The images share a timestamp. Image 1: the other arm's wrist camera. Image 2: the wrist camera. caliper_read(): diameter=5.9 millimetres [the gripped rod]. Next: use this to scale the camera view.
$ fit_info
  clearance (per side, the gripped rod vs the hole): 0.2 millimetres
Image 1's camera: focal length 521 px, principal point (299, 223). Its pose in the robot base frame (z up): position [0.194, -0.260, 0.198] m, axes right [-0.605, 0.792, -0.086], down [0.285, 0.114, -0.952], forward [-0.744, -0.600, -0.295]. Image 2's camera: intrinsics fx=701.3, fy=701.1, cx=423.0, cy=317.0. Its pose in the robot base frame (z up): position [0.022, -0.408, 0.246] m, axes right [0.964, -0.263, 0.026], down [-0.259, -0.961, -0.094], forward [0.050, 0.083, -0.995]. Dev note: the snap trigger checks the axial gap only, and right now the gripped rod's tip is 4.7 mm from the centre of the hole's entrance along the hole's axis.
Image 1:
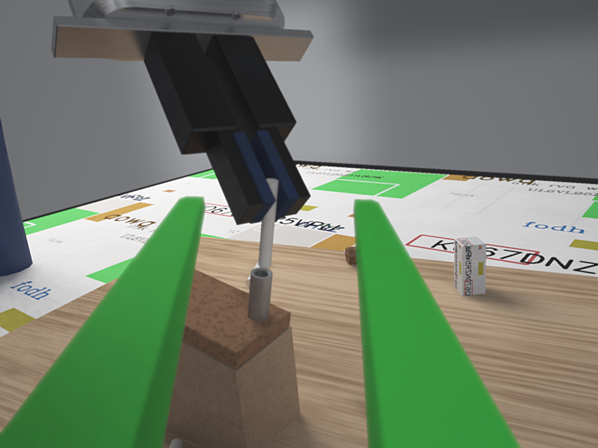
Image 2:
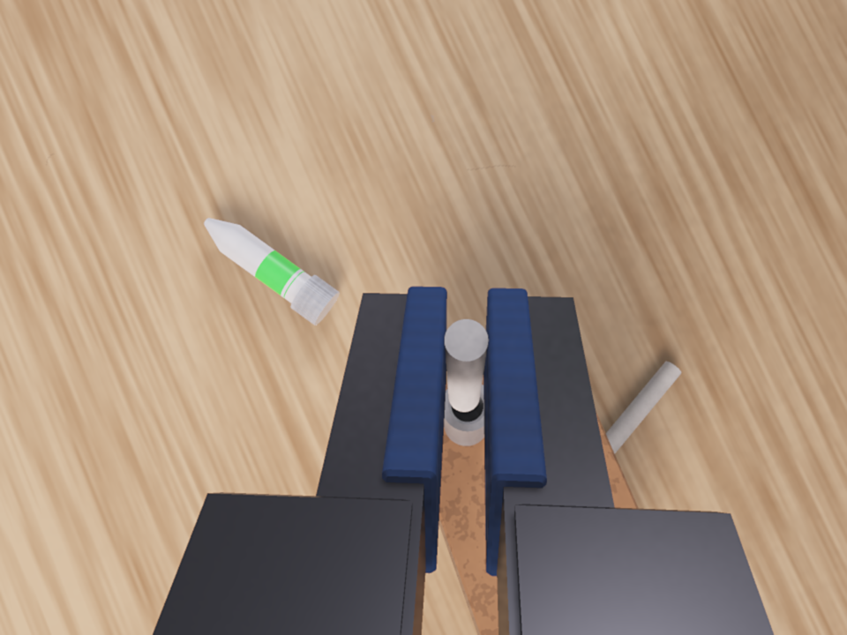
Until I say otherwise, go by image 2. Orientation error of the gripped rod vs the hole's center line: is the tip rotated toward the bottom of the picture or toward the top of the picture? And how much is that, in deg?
0 deg
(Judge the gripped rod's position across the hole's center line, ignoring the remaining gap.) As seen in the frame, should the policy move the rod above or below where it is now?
Below
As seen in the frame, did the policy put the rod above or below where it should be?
Above
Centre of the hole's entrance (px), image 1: (261, 272)
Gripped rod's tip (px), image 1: (264, 264)
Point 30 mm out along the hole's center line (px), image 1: (266, 213)
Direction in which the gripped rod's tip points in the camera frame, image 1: [-0.10, 0.91, 0.40]
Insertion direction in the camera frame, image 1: [-0.10, 0.91, 0.40]
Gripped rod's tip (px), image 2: (464, 396)
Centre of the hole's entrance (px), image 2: (467, 405)
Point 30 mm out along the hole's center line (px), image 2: (469, 371)
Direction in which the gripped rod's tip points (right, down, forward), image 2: [0.05, 0.30, 0.95]
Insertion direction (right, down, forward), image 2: [0.05, 0.30, 0.95]
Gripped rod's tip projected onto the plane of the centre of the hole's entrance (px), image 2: (463, 400)
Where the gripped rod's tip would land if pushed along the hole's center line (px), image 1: (263, 273)
